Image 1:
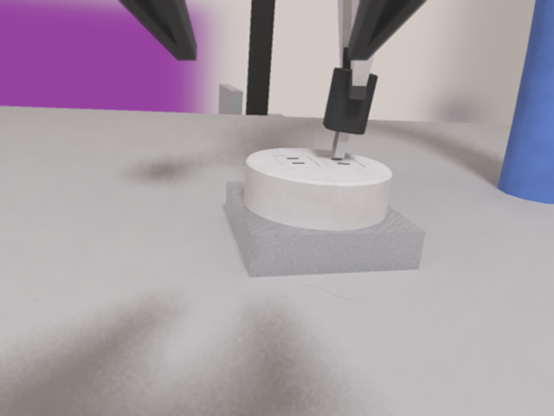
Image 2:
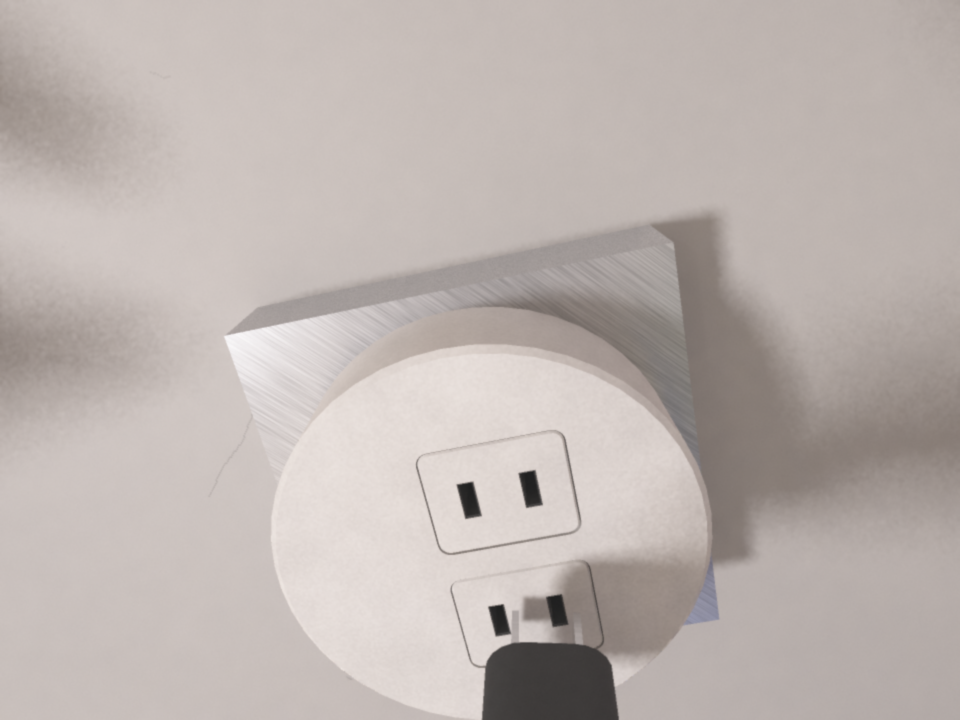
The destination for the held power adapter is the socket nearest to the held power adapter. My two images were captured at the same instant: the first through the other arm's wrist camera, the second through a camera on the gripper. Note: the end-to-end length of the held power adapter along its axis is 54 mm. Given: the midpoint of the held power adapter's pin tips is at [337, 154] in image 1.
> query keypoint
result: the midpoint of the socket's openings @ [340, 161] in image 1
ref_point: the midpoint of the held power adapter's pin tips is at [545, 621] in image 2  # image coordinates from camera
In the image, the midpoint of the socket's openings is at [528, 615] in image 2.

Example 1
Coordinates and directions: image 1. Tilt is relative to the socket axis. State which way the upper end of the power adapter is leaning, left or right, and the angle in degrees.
Right, 5 degrees
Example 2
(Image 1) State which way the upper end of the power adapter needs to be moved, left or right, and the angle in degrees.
Left, 5 degrees
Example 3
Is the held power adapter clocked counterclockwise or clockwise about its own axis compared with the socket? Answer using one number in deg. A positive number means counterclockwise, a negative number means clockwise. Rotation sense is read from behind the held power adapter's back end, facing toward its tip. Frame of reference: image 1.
-11
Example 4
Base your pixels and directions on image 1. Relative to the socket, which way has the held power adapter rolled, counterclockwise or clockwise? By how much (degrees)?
clockwise, 11 degrees
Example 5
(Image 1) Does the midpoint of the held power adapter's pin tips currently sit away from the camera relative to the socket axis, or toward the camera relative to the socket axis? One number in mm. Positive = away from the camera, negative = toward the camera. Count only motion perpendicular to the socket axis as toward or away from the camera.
3.1
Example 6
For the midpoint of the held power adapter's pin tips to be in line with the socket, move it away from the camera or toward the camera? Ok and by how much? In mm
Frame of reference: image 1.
toward, 3.1 mm
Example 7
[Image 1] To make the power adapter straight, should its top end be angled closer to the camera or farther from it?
It should be angled farther from the camera.
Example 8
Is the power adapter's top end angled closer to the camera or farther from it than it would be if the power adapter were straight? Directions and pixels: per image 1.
It's angled closer to the camera.
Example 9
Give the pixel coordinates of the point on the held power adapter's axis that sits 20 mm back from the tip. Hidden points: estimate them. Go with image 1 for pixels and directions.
[343, 125]
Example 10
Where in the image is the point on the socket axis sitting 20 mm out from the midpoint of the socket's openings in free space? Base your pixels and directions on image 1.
[343, 131]
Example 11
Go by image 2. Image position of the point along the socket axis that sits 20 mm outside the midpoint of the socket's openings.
[534, 687]
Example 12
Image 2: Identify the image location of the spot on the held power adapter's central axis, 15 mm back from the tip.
[547, 680]
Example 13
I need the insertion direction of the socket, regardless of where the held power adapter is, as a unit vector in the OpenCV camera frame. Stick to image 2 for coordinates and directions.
[0.01, -0.34, 0.94]
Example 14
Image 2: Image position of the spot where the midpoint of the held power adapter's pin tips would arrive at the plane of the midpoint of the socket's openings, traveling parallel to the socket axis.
[544, 609]
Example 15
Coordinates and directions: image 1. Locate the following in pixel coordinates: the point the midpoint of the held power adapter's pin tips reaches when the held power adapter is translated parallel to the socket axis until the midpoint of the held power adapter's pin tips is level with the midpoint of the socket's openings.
[336, 160]
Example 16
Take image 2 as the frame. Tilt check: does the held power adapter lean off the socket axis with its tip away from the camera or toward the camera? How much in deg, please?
toward, 5 degrees
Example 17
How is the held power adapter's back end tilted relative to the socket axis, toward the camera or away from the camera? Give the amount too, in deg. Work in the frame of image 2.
away, 5 degrees
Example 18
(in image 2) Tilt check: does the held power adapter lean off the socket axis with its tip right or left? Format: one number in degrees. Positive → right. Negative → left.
3
